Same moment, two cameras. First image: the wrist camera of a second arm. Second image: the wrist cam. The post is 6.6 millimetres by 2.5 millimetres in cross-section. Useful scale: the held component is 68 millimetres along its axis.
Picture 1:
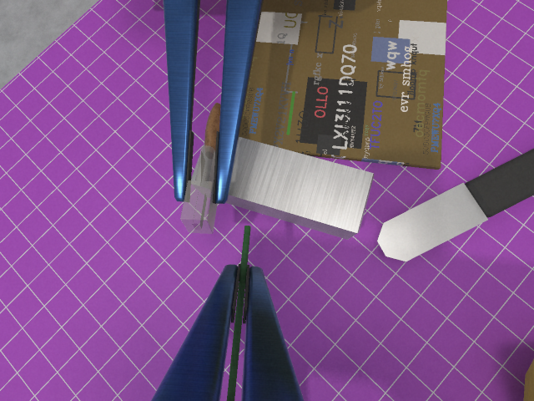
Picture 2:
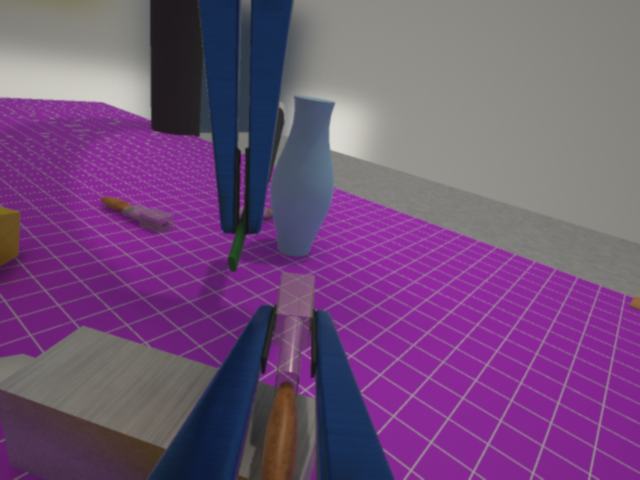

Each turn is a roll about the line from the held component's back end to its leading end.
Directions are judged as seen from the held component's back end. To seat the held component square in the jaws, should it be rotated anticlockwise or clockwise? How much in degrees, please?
anticlockwise, 1 deg
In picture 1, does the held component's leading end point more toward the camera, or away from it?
toward
